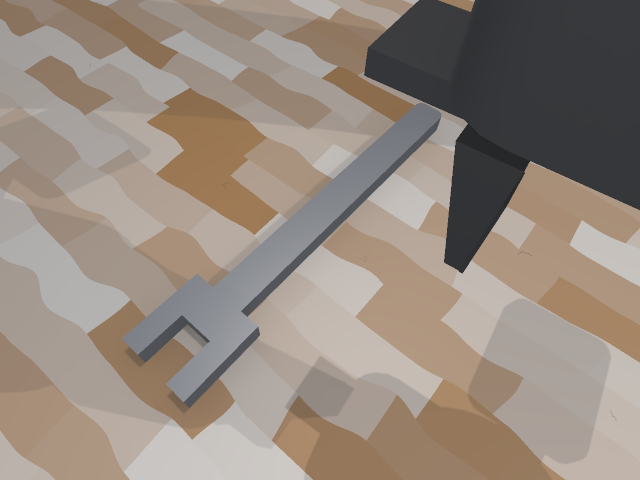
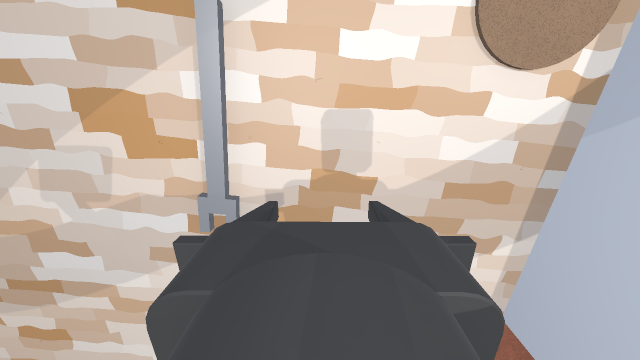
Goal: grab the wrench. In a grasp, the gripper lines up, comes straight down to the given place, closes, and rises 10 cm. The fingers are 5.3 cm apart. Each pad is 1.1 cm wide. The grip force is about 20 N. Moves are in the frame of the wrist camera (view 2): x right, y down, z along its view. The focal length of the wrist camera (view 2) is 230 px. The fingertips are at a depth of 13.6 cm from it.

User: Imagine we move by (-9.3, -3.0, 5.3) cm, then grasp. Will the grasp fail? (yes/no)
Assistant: yes

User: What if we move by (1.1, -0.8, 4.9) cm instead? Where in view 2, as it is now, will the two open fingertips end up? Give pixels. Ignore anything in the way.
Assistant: (303, 191) and (369, 191)

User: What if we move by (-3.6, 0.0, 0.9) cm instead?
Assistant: (224, 207) and (308, 207)
